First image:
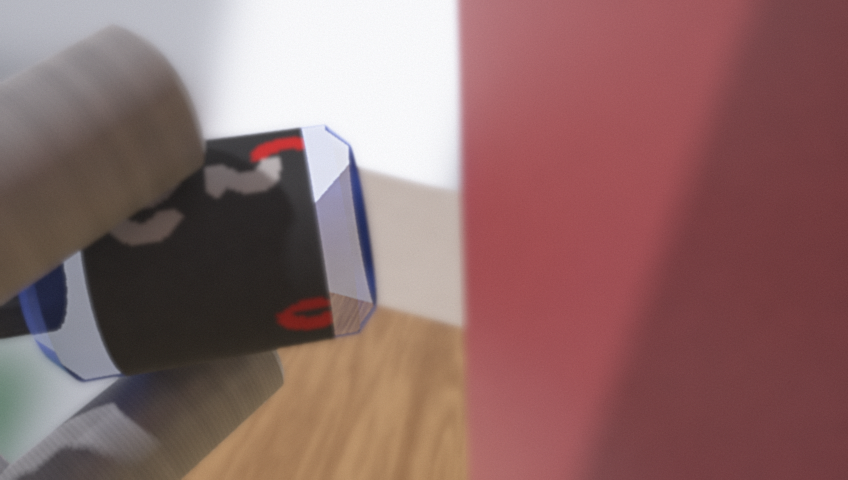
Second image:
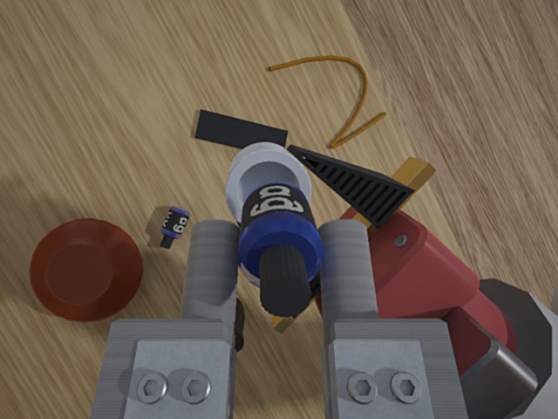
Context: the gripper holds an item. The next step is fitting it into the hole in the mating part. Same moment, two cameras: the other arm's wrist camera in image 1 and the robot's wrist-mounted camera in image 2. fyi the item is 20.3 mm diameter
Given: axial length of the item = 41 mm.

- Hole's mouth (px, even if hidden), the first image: (492, 218)
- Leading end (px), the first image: (362, 226)
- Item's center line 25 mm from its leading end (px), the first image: (91, 268)
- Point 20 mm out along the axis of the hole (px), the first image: (290, 222)
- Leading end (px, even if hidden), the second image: (275, 209)
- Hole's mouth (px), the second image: (268, 193)
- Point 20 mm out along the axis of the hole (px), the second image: (274, 210)
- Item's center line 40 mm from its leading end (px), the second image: (285, 295)
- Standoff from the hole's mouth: 0.0130 m
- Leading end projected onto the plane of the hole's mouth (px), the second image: (272, 198)
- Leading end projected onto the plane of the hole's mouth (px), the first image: (496, 223)
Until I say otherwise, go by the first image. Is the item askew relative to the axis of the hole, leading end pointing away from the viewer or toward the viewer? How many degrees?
Away, 3 degrees
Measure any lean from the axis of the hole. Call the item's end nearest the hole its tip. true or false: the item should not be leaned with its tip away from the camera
true
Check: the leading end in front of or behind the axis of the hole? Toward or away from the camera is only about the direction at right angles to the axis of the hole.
In front
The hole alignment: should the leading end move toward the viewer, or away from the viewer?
Away
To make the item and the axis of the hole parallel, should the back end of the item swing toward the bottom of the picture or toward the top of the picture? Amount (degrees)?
Up, 7 degrees
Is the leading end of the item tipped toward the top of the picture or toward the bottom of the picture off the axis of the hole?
Up
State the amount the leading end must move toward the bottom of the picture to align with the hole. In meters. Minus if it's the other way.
-0.0005
